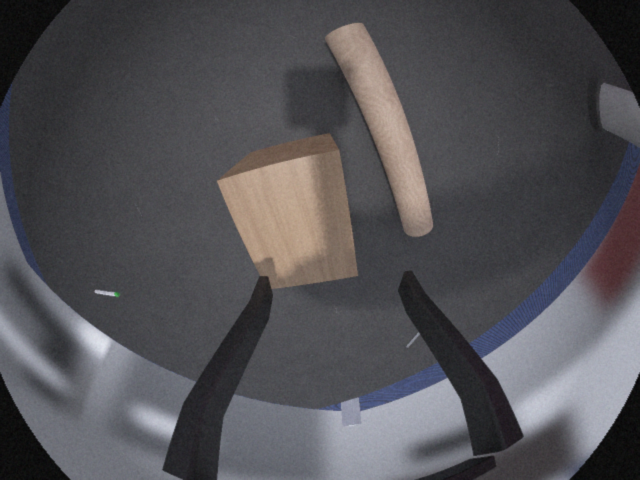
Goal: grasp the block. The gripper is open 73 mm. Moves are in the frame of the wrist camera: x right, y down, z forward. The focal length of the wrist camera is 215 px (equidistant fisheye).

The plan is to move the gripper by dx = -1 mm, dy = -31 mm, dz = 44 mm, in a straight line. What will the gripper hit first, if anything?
The block

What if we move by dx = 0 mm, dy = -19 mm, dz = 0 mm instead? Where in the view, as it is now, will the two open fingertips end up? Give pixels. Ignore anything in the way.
(270, 252) and (401, 248)

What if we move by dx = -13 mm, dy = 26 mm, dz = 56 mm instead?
(271, 301) and (359, 299)

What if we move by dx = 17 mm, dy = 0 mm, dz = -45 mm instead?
(289, 316) and (473, 298)

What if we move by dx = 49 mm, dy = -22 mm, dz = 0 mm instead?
(360, 247) and (468, 243)
